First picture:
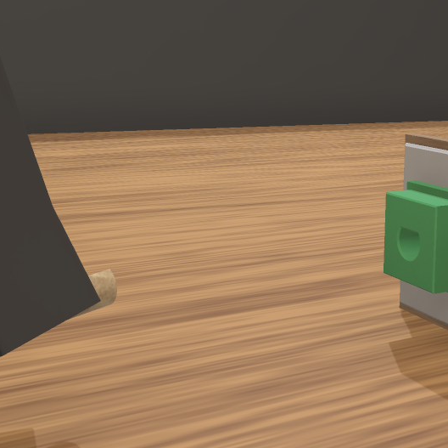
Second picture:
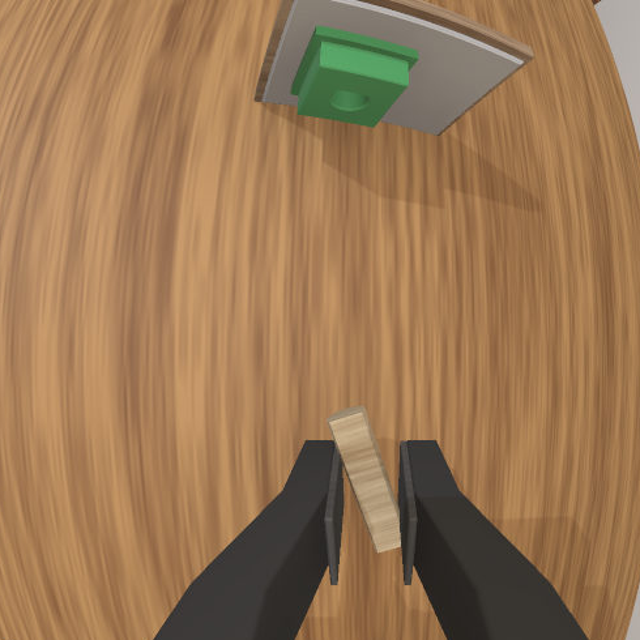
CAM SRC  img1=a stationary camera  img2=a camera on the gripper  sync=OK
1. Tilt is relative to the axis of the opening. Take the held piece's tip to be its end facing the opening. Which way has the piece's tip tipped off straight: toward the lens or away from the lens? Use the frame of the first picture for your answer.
Away from the lens, by 19°.
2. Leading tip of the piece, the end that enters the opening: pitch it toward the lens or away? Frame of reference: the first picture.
Toward the lens
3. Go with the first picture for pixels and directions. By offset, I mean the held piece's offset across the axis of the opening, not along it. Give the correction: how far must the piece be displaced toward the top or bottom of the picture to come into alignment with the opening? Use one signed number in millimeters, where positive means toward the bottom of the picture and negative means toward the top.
-0.8 mm
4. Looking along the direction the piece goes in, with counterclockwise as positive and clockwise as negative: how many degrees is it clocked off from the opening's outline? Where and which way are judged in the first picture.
22°
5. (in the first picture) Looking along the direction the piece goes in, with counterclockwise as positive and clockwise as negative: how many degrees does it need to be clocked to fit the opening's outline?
-22°
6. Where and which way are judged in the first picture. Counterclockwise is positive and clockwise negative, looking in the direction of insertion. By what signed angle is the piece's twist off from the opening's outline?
+22°
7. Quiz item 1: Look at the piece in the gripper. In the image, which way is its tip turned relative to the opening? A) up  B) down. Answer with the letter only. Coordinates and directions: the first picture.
A
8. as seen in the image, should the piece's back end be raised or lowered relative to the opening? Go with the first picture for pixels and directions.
it should be raised.
